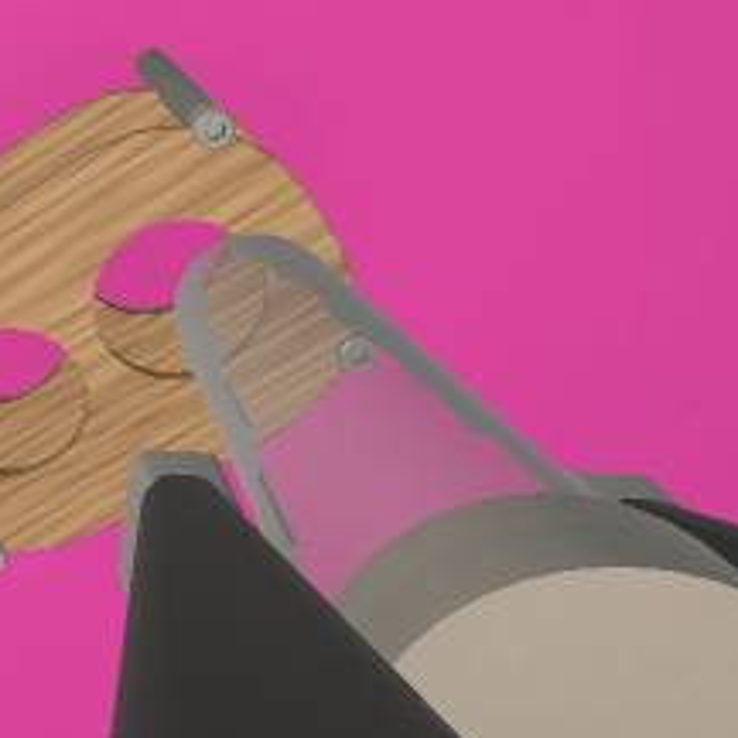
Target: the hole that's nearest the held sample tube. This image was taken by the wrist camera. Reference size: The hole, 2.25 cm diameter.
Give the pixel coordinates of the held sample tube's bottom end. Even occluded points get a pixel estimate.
(254, 310)
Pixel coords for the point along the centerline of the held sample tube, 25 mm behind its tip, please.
(304, 377)
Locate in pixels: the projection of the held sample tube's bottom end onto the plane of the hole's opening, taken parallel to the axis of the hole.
(222, 264)
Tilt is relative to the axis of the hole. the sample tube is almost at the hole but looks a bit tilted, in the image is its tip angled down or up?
its tip is angled down.
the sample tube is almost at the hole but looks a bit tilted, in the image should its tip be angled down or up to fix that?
its tip should be angled up.
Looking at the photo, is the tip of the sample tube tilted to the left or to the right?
To the right.
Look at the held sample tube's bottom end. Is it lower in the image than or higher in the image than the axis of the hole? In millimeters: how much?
5.3 mm higher
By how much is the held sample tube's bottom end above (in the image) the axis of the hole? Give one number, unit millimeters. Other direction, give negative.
+5.3
